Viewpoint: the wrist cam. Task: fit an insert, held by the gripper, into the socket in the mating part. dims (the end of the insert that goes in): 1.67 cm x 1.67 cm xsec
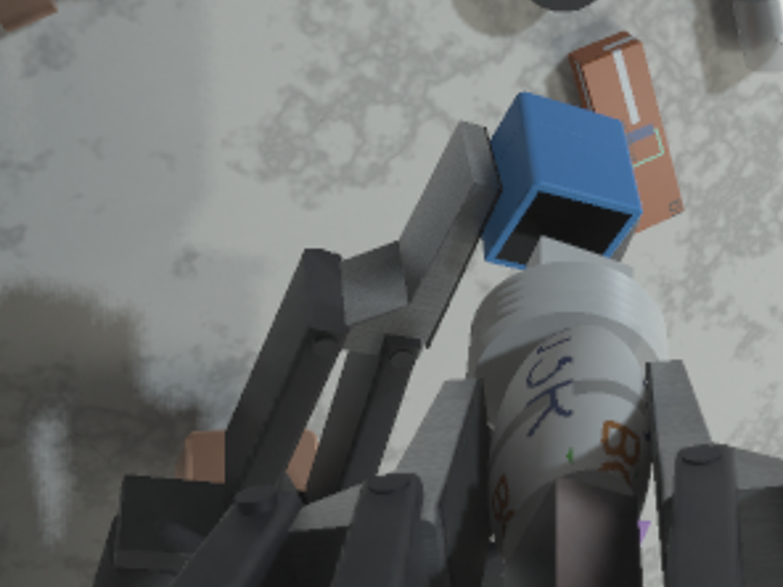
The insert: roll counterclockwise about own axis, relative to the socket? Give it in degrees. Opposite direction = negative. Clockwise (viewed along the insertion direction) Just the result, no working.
3

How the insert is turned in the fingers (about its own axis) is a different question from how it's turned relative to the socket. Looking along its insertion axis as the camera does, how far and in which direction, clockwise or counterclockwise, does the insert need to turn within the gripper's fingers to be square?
It needs to turn 28° counterclockwise in the fingers.

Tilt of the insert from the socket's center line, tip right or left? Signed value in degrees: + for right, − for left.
5

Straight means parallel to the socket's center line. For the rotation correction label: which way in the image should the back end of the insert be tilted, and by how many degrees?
Right, 5°

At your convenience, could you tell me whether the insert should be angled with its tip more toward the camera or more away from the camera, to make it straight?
Toward

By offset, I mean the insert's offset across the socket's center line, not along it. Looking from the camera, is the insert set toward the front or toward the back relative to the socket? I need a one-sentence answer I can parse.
It is set toward the front.

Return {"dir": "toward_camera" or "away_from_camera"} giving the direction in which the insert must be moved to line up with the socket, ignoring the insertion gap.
{"dir": "away_from_camera"}

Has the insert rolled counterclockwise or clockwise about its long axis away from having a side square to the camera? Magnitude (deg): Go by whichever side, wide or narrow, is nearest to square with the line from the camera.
23° clockwise
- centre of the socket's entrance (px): [563, 236]
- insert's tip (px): [568, 285]
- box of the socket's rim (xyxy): [494, 190, 632, 278]
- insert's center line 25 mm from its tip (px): [569, 382]
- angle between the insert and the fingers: 21°
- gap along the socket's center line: 16 mm
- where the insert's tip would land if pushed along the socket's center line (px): [557, 217]
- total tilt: 15°
